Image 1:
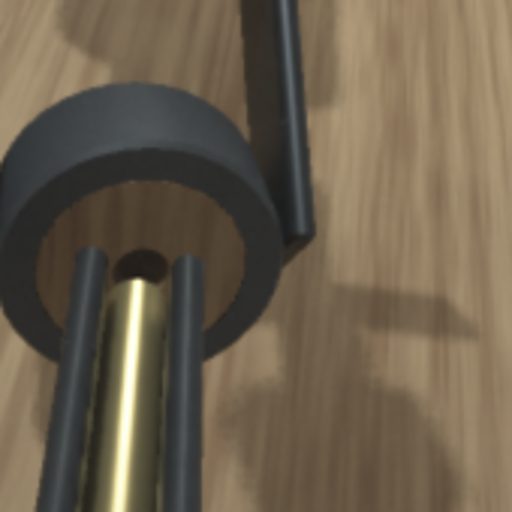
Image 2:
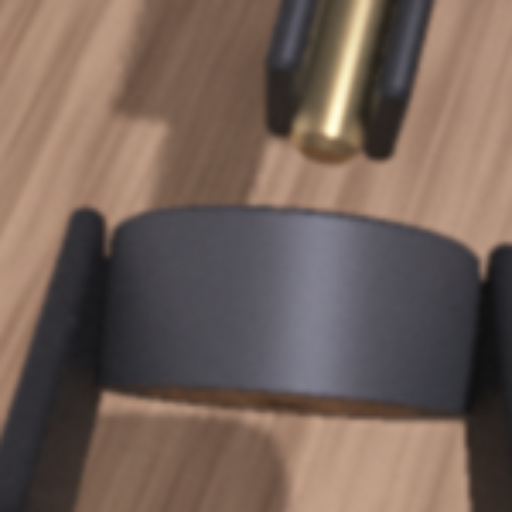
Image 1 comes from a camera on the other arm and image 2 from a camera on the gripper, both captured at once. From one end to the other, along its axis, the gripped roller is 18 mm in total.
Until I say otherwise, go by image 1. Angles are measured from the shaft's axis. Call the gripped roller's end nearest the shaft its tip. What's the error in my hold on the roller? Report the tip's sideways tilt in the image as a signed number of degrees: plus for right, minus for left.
9.2°

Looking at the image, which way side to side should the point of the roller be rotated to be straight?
Left

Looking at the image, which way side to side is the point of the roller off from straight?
Right

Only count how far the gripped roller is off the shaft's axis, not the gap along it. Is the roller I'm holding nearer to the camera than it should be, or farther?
It's farther than it should be.

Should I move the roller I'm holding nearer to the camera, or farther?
I should move it nearer.

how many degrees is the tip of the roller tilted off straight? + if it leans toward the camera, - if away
+3.6°

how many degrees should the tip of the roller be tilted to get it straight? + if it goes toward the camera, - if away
-3.6°

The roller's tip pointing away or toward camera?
toward
